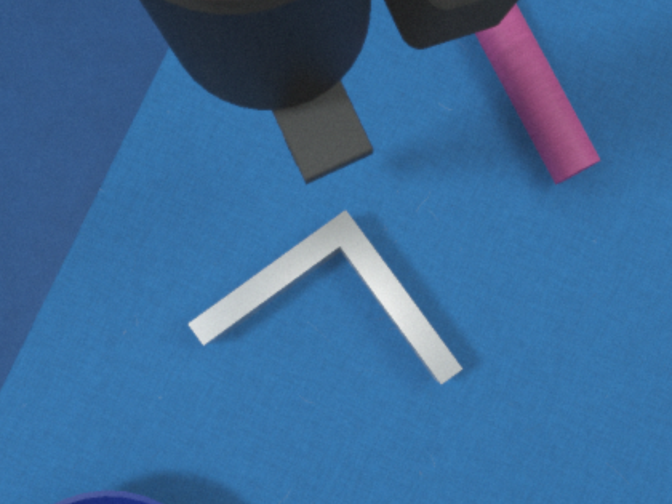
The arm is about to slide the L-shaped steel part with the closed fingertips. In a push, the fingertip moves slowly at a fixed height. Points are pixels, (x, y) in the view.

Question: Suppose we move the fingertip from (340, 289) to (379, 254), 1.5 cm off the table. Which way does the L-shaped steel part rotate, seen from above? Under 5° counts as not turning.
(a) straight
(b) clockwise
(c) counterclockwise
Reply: a
